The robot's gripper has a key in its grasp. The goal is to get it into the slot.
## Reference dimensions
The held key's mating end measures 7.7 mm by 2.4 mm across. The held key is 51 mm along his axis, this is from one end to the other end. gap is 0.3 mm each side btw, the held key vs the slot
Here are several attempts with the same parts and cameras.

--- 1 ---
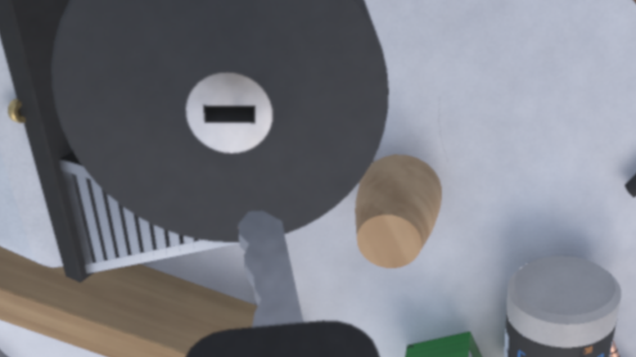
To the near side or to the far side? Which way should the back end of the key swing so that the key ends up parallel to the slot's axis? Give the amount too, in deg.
4° to the near side
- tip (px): (255, 217)
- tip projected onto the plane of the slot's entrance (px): (255, 179)
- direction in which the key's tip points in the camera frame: [-0.18, -0.72, 0.67]

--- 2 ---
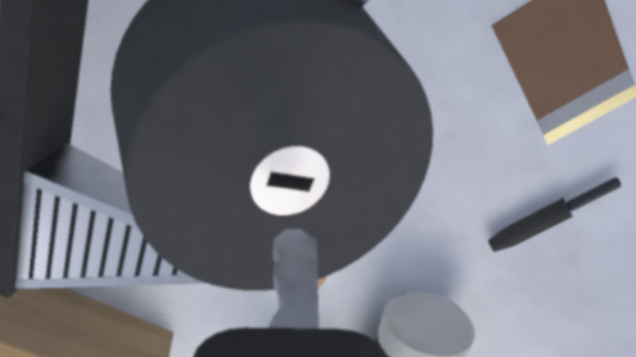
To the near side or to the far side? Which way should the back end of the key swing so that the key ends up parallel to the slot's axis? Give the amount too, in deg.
12° to the far side
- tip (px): (292, 235)
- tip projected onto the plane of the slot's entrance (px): (280, 205)
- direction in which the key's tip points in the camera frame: [-0.03, -0.65, 0.76]

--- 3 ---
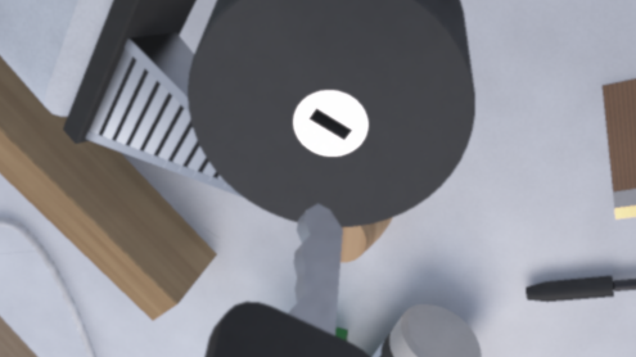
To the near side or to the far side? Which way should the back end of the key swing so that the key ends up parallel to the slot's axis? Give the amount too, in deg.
0°
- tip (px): (320, 211)
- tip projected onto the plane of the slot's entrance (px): (330, 123)
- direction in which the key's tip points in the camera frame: [0.06, -0.75, 0.66]

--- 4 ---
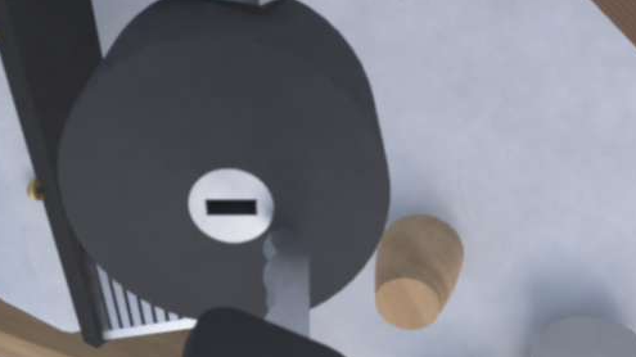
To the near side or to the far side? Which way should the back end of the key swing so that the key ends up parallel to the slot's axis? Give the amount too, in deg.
0°
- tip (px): (284, 235)
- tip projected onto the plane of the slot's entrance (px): (284, 231)
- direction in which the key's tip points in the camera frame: [-0.03, -0.65, 0.76]

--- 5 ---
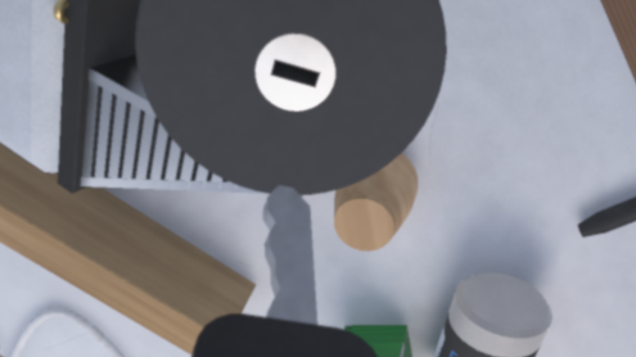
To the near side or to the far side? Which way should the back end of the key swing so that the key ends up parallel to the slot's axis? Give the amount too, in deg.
11° to the near side
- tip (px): (283, 192)
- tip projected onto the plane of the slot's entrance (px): (284, 115)
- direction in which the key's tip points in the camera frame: [-0.06, -0.83, 0.56]

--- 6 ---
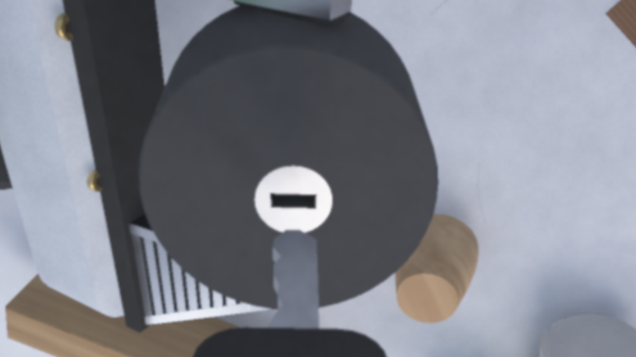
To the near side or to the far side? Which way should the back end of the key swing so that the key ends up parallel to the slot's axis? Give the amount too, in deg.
0°
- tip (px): (292, 235)
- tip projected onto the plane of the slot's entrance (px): (293, 200)
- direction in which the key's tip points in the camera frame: [-0.03, -0.65, 0.76]

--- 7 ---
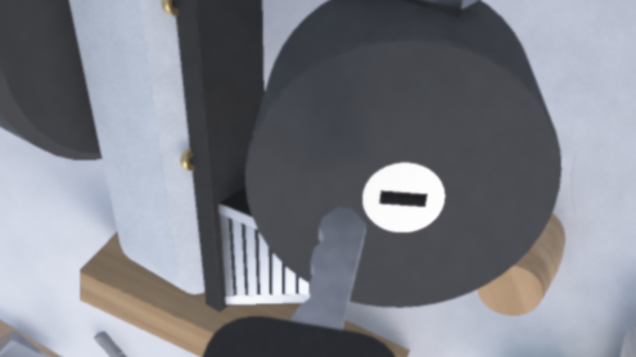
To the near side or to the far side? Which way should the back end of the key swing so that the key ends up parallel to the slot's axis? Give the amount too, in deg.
5° to the near side
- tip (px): (344, 213)
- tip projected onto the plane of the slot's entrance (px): (346, 186)
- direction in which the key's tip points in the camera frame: [0.19, -0.74, 0.65]
